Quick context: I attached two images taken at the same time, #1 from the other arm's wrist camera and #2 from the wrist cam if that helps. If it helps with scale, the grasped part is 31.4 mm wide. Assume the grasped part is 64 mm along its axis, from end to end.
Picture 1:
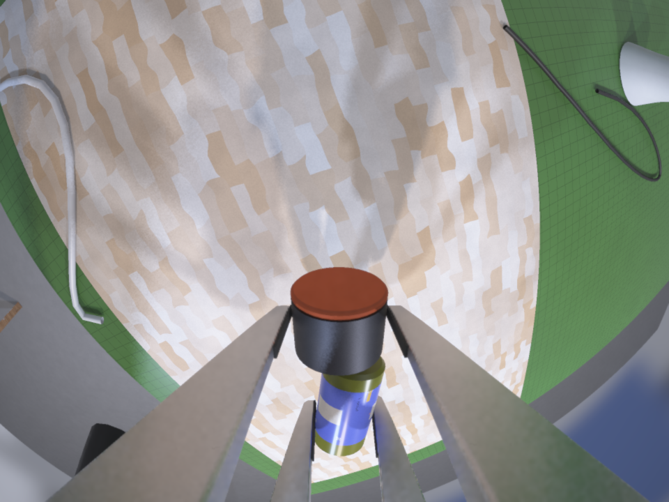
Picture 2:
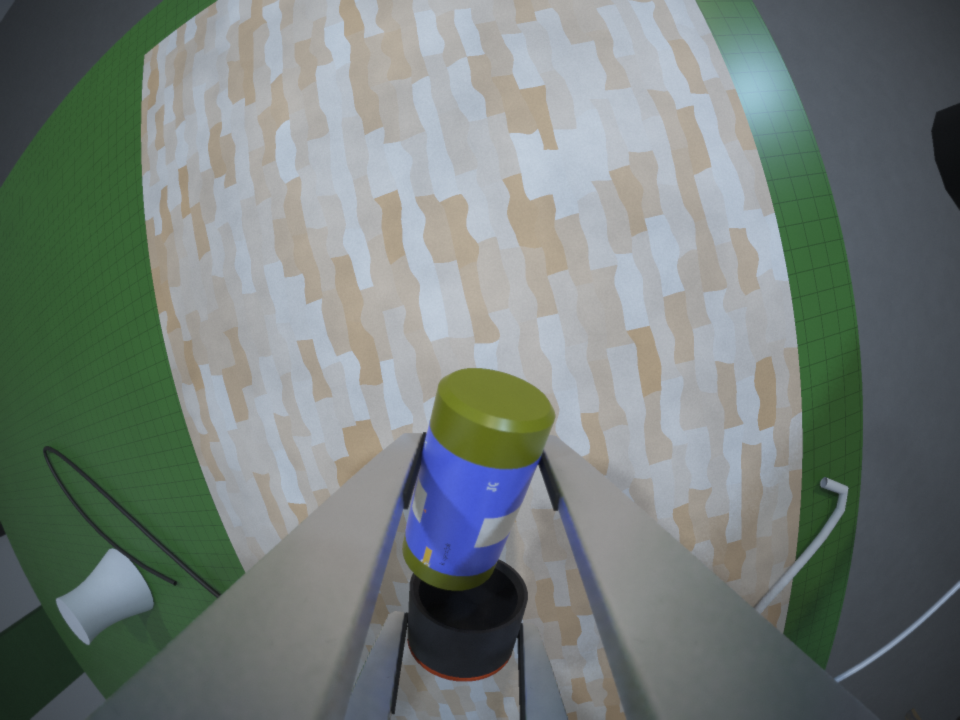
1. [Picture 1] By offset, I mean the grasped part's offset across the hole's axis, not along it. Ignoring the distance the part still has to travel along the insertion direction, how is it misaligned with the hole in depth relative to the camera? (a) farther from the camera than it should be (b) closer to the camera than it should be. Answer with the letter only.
a
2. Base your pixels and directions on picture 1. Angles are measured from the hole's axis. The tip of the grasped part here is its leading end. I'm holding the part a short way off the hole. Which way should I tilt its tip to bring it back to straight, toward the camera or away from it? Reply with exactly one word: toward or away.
toward
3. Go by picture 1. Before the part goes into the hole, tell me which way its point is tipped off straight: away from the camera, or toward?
Away
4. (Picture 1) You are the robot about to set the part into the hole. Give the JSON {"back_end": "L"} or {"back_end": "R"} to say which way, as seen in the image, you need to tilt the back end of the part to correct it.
{"back_end": "R"}
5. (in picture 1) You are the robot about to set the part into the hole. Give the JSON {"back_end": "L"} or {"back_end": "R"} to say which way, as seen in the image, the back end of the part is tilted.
{"back_end": "L"}
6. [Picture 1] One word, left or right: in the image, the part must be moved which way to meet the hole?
left
